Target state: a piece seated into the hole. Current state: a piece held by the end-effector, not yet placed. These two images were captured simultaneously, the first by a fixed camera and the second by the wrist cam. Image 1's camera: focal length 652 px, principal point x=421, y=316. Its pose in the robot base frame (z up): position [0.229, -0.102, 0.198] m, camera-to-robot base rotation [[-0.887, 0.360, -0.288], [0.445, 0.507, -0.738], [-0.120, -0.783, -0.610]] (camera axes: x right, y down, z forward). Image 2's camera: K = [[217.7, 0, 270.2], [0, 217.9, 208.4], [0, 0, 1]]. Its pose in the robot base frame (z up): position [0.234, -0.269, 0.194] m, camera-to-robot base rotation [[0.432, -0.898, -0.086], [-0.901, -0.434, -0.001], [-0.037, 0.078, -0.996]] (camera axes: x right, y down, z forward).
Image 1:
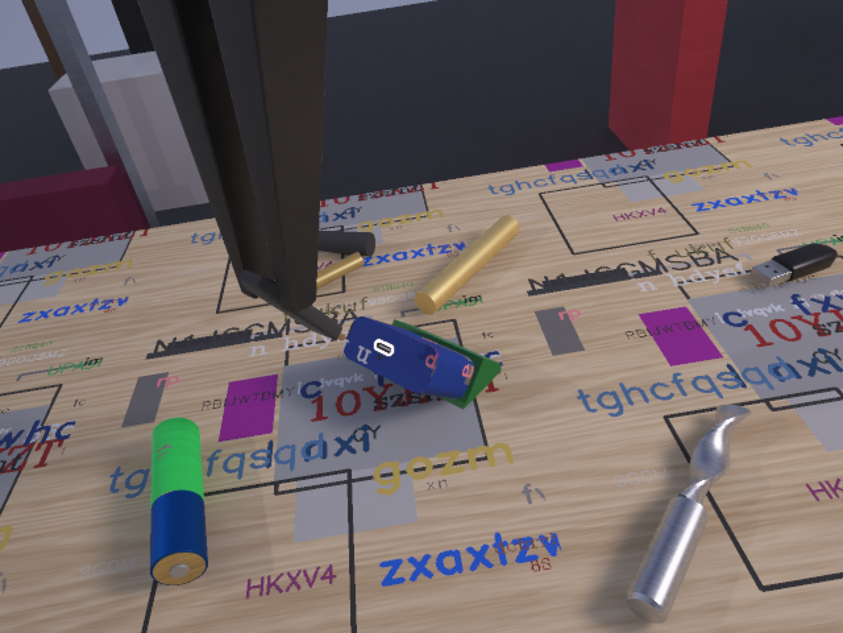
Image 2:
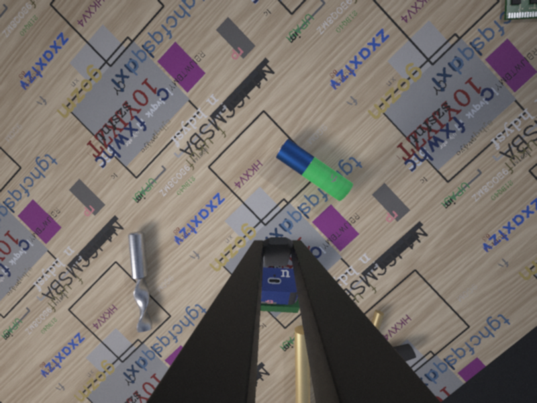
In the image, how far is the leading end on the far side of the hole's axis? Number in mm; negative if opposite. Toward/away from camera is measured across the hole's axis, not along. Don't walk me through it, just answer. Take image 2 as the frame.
-0.1

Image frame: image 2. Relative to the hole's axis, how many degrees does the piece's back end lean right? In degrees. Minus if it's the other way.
1

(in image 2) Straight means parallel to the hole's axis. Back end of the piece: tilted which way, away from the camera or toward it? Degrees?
Toward the camera, 13°

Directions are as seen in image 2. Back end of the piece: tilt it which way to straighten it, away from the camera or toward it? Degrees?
Away from the camera, 13°

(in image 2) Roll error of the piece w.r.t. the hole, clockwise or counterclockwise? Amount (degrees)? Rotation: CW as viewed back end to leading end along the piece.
3 degrees counterclockwise
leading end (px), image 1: x=337, y=335
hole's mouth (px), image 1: x=383, y=347
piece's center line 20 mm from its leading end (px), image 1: x=304, y=314
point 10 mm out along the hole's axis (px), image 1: x=369, y=343
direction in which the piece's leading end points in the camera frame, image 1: [0.45, 0.39, 0.80]
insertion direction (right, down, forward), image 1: [0.53, 0.18, 0.83]
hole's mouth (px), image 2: x=274, y=280
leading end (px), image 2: x=275, y=264
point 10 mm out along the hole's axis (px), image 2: x=274, y=275
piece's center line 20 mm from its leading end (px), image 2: x=276, y=256
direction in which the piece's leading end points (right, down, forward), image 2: [0.00, 0.46, 0.89]
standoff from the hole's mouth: 28.7 mm
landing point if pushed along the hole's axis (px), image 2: x=275, y=280
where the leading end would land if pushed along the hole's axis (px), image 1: x=382, y=346

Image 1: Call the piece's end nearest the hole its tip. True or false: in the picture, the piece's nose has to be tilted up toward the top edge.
True
